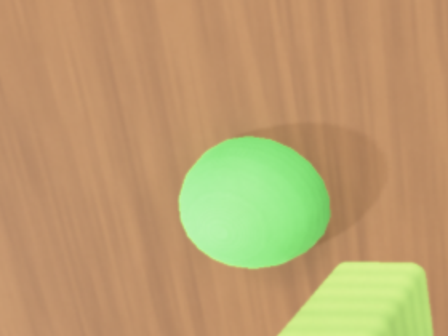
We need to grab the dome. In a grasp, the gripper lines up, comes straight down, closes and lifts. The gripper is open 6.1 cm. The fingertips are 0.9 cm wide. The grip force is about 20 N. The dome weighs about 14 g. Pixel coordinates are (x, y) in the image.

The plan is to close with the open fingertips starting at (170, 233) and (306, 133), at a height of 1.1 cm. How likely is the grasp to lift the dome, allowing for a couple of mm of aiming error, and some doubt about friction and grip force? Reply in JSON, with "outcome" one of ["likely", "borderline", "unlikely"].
{"outcome": "borderline"}
